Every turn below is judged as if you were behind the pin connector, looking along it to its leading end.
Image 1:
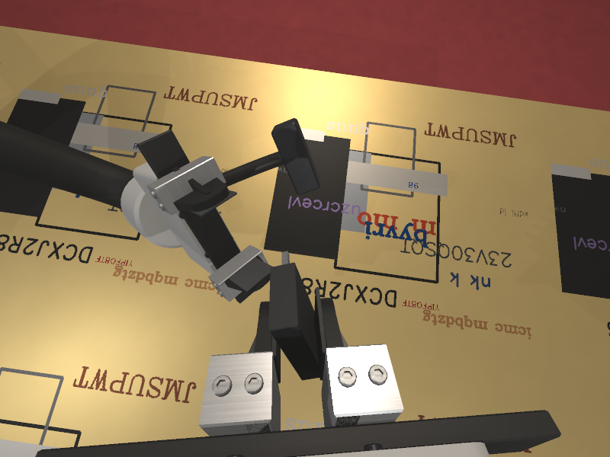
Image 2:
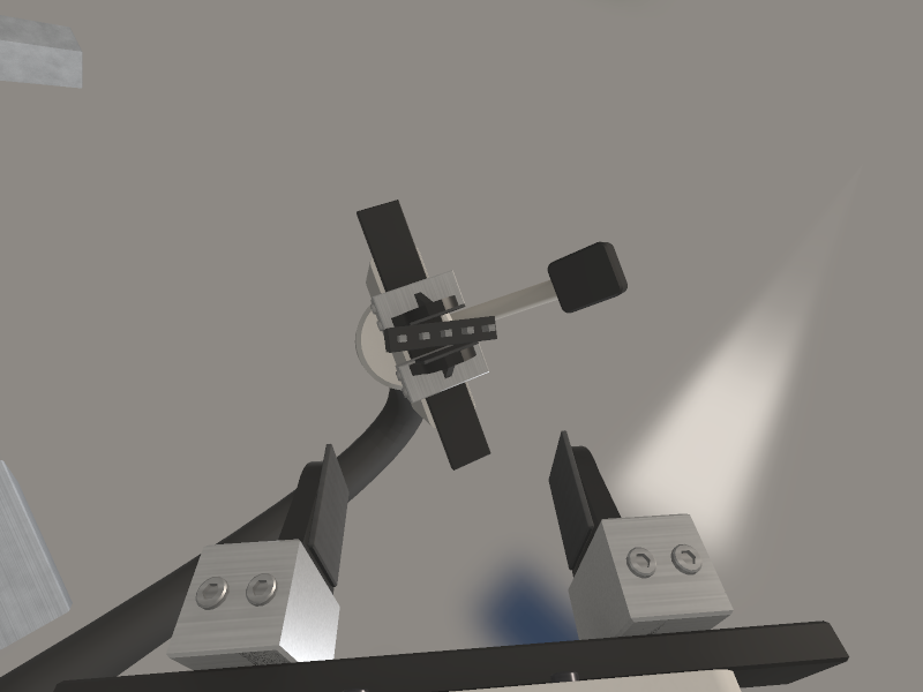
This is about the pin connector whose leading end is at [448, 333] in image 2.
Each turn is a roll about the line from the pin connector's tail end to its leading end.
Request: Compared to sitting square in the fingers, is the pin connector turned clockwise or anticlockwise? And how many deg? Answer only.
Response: Anticlockwise, 13.2 degrees
